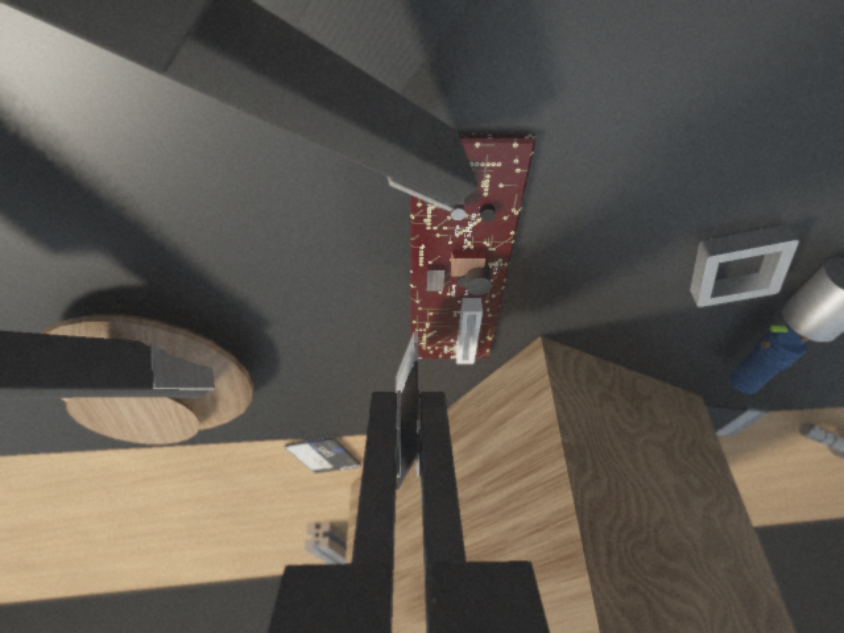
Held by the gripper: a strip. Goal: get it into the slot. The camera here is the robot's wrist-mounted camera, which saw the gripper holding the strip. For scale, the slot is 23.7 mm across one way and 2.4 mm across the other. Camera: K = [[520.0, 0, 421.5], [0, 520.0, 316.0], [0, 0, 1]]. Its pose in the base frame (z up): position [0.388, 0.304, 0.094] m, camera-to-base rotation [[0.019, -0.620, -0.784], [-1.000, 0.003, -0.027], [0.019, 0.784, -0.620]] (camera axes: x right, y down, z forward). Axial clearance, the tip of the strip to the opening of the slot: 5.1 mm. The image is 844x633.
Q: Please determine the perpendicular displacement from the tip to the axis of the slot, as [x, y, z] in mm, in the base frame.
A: [0.8, -19.0, 0.0]
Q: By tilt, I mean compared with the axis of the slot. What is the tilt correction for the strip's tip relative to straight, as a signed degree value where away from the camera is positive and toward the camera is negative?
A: -2.6°
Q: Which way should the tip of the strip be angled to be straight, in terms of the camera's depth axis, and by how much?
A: Toward the camera, 2.6°
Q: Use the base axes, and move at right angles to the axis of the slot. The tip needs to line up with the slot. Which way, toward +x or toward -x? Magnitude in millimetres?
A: +x, 0.8 mm
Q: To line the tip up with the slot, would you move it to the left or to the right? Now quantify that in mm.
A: right, 19.0 mm
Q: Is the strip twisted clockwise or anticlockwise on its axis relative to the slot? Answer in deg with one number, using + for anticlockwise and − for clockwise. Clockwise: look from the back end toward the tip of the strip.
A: -13.9
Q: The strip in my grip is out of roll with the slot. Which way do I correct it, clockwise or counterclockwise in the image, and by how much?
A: Counterclockwise, by 13.9°.
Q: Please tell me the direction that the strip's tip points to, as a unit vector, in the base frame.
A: [-0.05, 0.00, -1.00]
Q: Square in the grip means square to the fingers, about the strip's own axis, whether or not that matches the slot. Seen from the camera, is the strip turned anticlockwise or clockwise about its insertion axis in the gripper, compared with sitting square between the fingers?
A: Clockwise
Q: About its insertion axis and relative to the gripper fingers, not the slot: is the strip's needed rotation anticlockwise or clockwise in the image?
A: anticlockwise
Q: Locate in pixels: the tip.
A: [406, 354]
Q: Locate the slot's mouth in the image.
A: [468, 339]
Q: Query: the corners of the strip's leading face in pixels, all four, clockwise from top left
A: [414, 331], [417, 332], [400, 375], [396, 375]
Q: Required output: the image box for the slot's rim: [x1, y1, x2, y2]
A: [461, 314, 476, 360]
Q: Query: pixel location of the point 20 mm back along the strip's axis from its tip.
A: [406, 413]
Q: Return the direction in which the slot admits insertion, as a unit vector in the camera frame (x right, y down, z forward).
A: [-0.02, -0.78, 0.62]
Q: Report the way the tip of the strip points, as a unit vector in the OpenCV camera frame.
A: [-0.02, -0.76, 0.65]
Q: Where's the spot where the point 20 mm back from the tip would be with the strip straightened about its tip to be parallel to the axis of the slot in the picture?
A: [406, 415]
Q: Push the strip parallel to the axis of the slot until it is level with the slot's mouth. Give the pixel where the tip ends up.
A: [406, 340]
